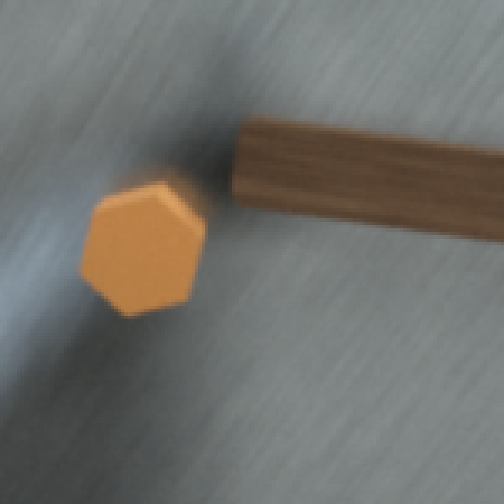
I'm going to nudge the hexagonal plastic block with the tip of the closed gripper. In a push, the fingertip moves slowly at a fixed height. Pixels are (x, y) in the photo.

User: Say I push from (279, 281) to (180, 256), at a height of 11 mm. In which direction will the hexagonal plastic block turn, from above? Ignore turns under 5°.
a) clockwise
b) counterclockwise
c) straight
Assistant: c
